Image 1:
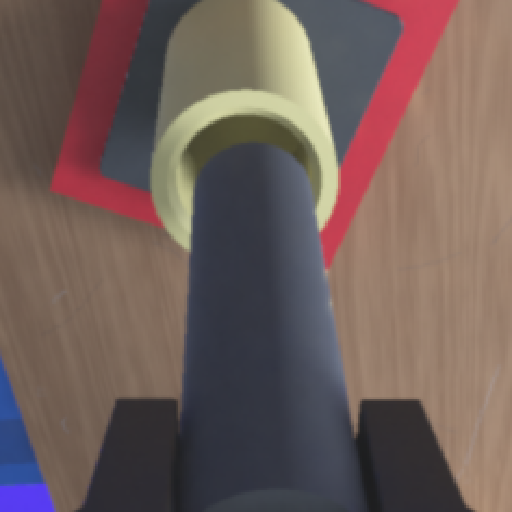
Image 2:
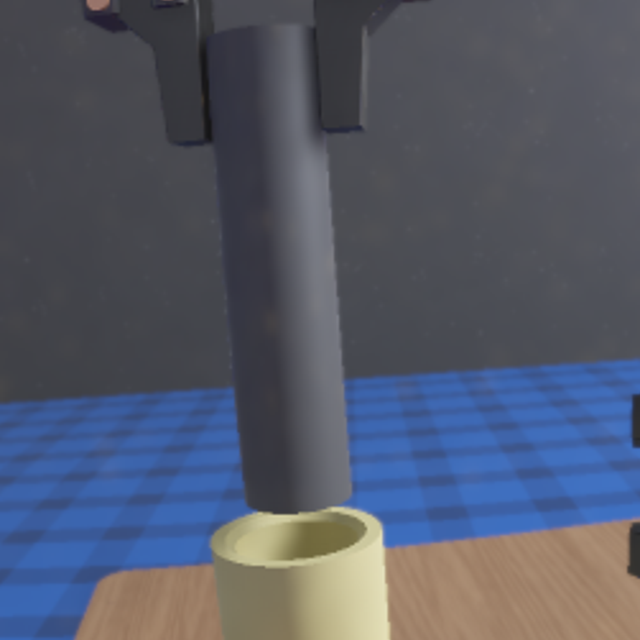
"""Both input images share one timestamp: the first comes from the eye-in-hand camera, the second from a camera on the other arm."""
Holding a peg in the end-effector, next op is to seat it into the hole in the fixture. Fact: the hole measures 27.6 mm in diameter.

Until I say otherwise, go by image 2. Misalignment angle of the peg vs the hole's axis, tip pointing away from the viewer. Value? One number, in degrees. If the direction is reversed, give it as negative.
0
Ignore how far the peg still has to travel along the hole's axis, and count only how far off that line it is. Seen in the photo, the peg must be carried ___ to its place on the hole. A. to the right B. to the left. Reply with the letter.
B
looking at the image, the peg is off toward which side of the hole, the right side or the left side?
the right side
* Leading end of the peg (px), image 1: [252, 200]
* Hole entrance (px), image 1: [244, 184]
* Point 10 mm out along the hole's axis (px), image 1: [245, 205]
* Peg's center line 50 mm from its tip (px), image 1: [260, 339]
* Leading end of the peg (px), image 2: [298, 496]
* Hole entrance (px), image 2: [295, 533]
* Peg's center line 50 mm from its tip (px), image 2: [278, 265]
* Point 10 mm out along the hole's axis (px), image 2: [291, 490]
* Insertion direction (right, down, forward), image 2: [0.06, 0.98, 0.20]
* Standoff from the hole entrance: 8 mm
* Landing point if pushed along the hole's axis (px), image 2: [301, 532]
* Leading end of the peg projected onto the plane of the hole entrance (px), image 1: [251, 182]
